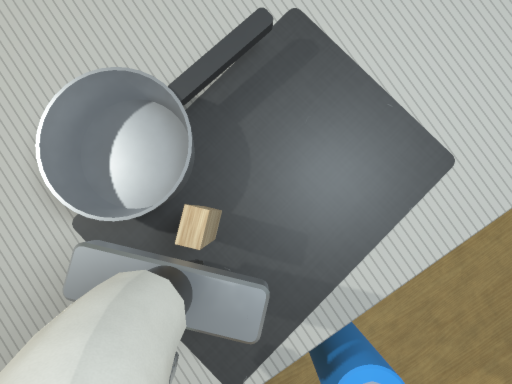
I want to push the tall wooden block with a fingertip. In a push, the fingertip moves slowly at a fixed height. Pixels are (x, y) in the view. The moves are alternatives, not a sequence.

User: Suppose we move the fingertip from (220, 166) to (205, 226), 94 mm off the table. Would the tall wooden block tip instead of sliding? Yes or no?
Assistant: Yes

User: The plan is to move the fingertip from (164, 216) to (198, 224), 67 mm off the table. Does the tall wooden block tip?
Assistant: Yes.
